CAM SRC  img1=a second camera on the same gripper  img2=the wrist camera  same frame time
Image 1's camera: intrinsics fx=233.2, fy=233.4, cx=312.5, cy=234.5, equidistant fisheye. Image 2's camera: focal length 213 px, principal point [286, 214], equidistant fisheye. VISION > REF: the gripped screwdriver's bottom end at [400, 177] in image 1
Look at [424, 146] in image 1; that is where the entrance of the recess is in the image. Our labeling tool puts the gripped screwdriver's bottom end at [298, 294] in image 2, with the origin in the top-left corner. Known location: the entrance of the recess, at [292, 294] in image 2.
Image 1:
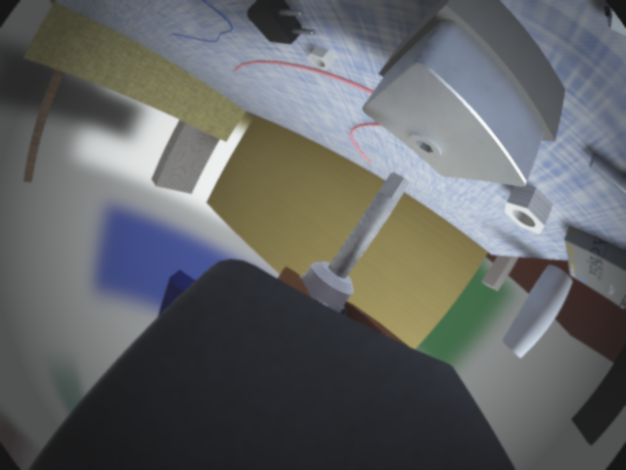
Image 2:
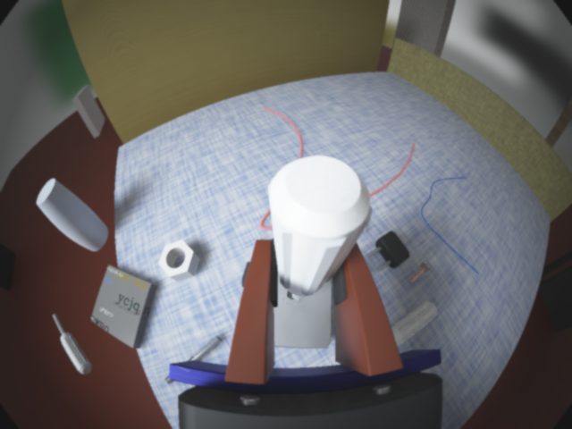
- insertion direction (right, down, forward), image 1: [0.53, -0.82, -0.19]
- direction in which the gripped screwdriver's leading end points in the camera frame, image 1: [0.53, -0.82, -0.19]
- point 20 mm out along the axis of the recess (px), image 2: [293, 288]
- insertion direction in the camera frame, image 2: [0.01, 0.53, 0.85]
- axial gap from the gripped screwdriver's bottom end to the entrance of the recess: 18.7 mm
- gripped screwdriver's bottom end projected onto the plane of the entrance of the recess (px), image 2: [296, 298]
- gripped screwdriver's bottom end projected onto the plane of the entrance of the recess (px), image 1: [422, 140]

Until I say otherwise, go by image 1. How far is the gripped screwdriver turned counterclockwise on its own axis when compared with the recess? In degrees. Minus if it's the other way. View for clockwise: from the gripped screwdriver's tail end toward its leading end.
4

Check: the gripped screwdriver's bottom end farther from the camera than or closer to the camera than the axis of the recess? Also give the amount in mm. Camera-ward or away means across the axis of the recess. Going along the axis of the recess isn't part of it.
closer, 4.6 mm

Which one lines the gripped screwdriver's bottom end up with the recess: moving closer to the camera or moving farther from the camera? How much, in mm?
farther, 4.6 mm
